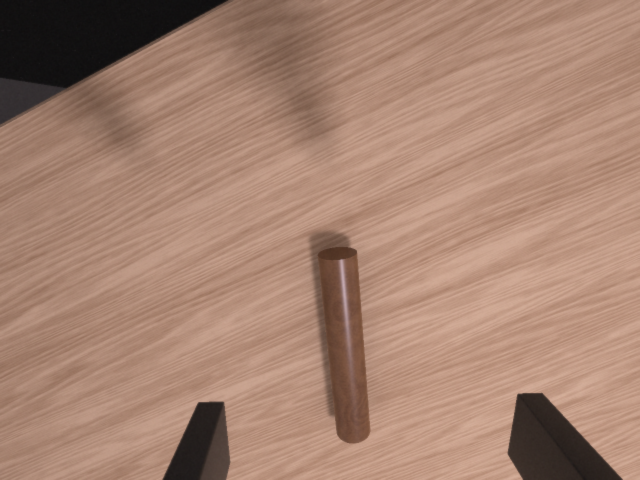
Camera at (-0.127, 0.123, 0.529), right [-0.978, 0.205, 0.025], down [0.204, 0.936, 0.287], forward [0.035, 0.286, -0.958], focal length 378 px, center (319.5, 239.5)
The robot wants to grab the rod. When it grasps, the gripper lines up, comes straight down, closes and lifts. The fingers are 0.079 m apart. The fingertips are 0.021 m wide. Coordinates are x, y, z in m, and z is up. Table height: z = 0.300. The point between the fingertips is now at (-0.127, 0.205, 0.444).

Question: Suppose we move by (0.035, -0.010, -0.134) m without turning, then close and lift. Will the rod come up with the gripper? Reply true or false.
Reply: false
